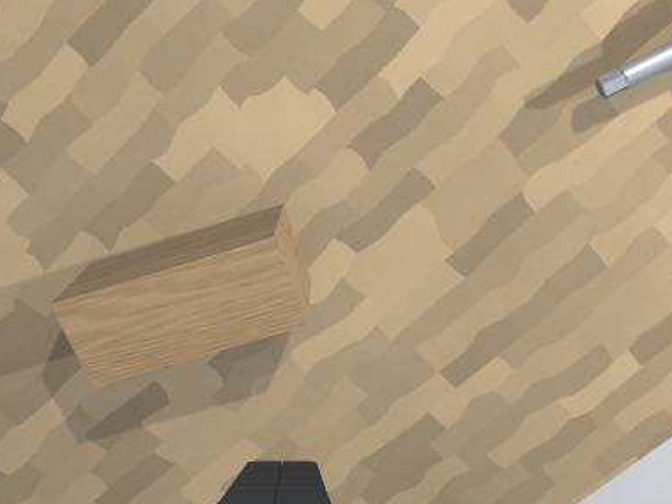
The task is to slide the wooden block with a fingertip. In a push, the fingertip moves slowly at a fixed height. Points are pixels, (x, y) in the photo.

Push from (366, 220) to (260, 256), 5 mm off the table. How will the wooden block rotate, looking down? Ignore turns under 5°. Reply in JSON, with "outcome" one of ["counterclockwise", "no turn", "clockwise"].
{"outcome": "no turn"}

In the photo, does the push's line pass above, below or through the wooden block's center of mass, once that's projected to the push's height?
Through it

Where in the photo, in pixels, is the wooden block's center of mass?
(191, 292)

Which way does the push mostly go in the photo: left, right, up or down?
left
